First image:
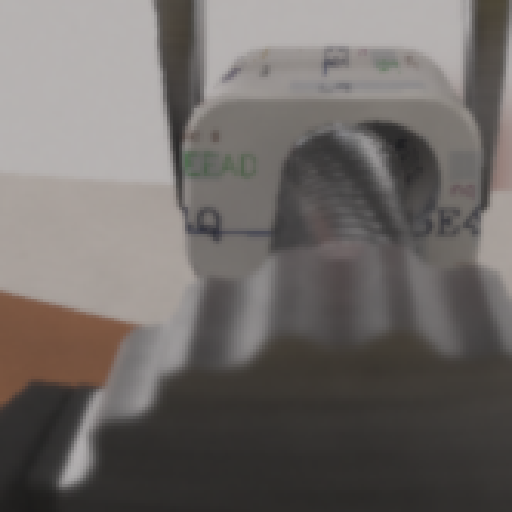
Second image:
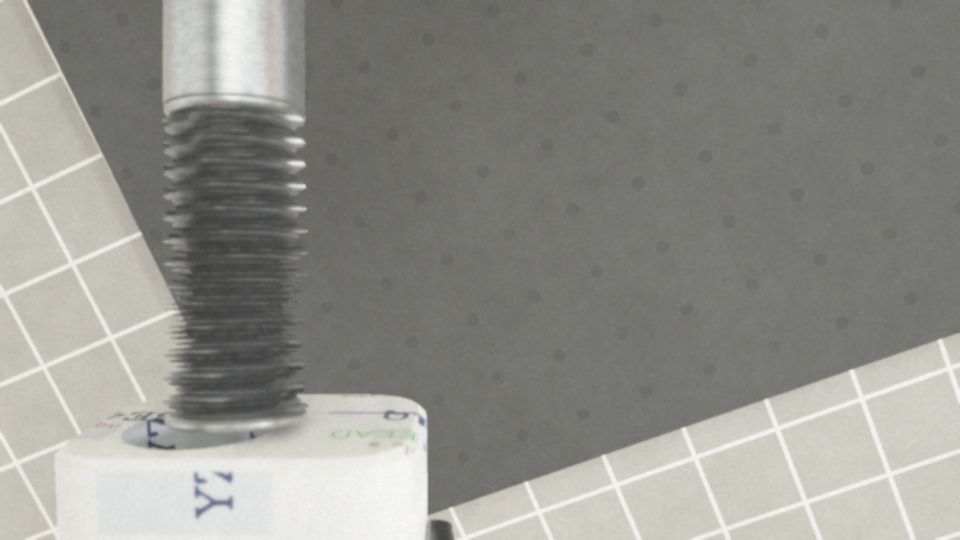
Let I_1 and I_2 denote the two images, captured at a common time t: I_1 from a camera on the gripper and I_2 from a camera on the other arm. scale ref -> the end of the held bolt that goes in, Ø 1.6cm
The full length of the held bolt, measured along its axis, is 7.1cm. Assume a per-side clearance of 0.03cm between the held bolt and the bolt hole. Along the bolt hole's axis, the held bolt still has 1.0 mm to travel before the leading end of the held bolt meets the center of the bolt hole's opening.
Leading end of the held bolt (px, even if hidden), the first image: (341,179)
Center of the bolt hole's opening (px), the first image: (377,183)
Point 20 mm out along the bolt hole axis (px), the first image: (383,230)
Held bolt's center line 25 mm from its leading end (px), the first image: (344,266)
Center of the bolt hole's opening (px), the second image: (200,428)
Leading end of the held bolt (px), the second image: (237,422)
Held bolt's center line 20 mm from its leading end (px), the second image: (236,245)
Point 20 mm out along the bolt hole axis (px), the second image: (194,253)
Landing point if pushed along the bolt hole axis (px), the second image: (237,430)
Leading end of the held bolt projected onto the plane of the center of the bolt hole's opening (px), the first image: (341,177)

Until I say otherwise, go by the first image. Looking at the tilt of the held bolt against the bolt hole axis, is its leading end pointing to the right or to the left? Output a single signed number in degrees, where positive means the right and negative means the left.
0

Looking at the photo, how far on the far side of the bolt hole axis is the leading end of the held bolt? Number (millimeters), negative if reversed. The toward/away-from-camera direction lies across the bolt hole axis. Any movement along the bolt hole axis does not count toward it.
-1.1

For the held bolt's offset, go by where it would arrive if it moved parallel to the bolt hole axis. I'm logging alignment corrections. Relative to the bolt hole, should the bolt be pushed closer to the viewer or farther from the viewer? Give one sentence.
It should be pushed farther from the viewer.

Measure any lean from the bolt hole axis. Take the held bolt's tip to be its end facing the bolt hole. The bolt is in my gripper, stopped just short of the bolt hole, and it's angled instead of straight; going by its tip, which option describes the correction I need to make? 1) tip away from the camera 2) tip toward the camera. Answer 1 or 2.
1
